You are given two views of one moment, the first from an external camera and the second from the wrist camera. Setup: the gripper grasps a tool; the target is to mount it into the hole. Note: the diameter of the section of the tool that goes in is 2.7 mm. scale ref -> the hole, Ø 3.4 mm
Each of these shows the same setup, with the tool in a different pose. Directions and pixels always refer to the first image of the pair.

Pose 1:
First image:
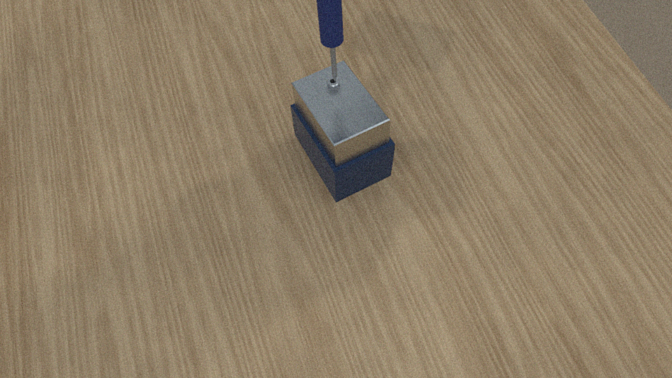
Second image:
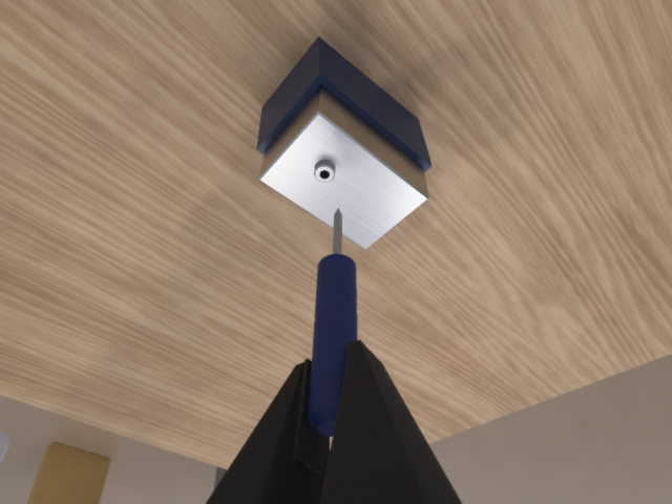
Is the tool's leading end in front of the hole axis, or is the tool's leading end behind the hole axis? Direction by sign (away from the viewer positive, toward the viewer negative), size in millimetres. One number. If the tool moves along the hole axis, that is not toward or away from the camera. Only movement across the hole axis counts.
-8.3
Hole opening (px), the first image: (332, 81)
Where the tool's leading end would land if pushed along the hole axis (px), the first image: (336, 92)

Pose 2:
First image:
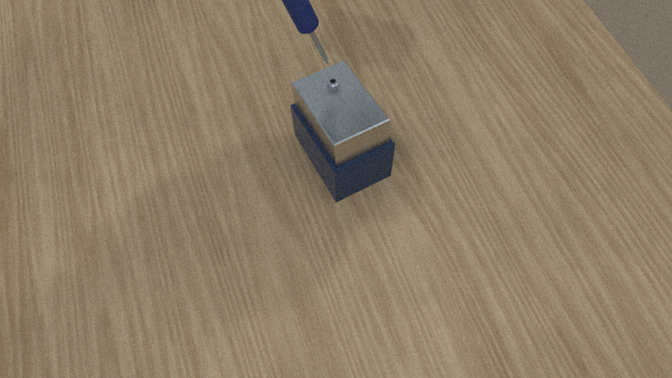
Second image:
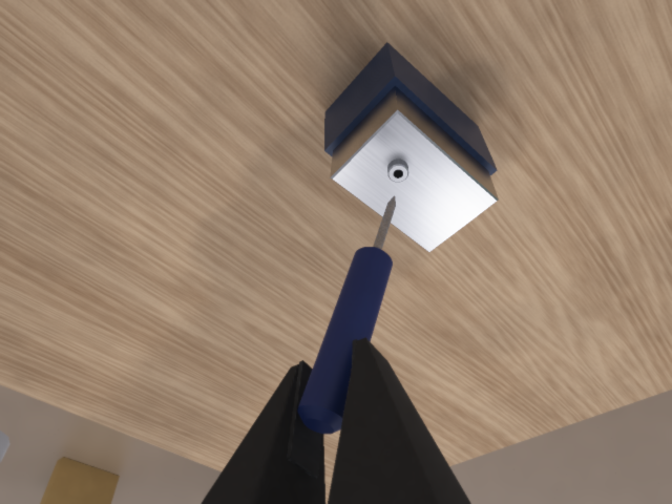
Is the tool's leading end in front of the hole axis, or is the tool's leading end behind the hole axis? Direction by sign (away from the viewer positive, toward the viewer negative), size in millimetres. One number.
+0.3
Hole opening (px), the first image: (332, 81)
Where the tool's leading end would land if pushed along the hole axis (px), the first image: (329, 80)

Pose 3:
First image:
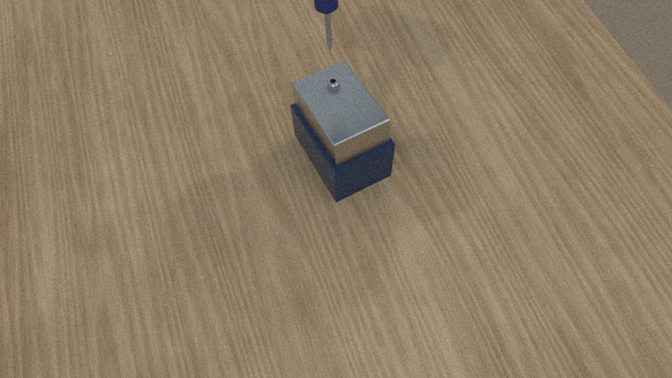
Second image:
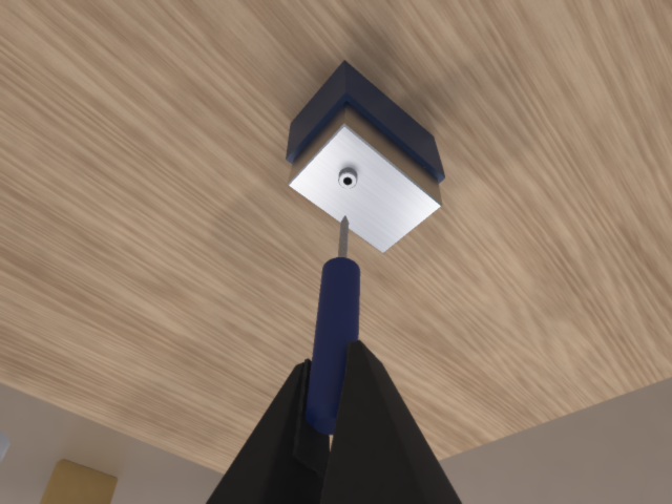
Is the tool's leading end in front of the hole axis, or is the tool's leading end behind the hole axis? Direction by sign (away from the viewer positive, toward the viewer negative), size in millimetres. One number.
0.0
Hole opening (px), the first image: (332, 81)
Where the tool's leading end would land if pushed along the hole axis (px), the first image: (332, 81)
